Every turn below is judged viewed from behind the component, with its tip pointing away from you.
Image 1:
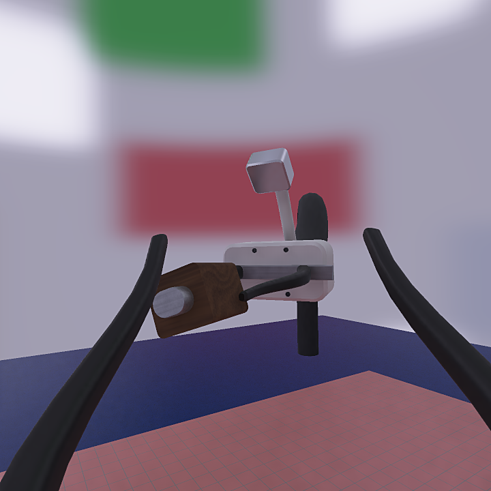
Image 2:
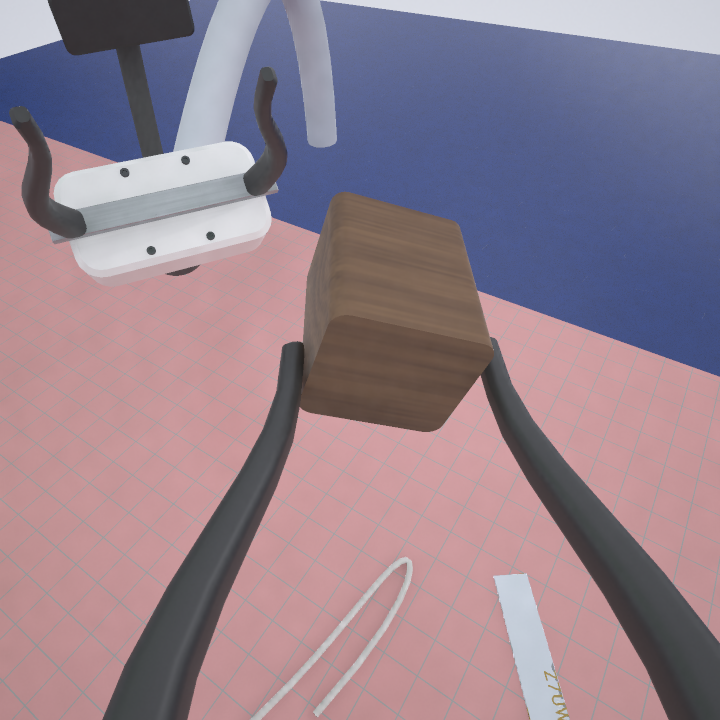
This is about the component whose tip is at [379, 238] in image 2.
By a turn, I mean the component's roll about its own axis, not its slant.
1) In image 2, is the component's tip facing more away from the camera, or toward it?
away
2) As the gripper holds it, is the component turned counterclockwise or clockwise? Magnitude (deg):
clockwise, 19°
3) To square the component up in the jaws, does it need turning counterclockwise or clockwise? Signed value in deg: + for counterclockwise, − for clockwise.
+19
